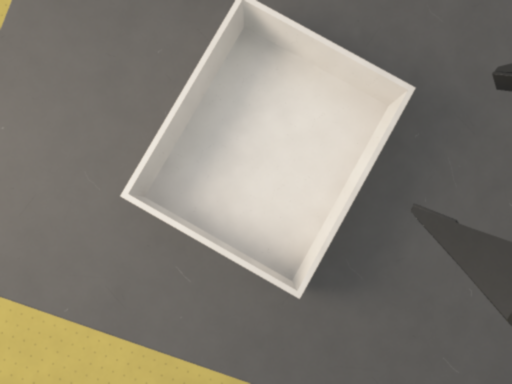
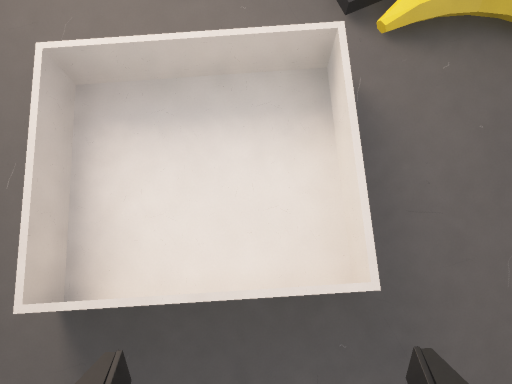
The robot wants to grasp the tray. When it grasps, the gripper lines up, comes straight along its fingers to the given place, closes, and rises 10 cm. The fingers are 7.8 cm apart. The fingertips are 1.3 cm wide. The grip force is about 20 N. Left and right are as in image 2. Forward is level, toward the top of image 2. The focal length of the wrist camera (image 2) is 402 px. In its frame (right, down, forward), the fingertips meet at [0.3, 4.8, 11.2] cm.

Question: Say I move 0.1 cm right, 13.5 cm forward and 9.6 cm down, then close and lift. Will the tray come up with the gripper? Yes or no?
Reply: No

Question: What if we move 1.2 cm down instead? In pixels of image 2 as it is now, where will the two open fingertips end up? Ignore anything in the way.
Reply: [140, 356] and [395, 353]

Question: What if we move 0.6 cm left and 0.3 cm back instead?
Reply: [103, 376] and [386, 373]

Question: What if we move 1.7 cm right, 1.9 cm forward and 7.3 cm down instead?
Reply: [218, 295] and [387, 292]

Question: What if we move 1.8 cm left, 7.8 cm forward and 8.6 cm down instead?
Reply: [158, 181] and [304, 178]
